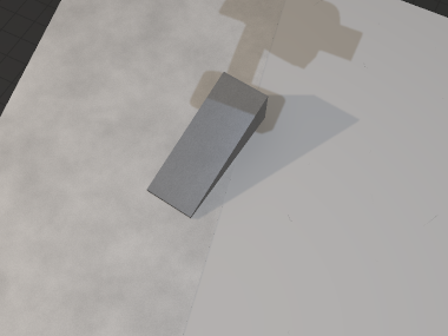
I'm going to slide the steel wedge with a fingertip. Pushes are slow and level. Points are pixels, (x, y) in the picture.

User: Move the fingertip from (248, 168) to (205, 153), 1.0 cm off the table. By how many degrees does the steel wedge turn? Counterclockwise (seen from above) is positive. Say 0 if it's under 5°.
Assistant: -28

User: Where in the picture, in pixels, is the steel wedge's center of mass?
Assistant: (218, 132)

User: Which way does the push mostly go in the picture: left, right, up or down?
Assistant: left
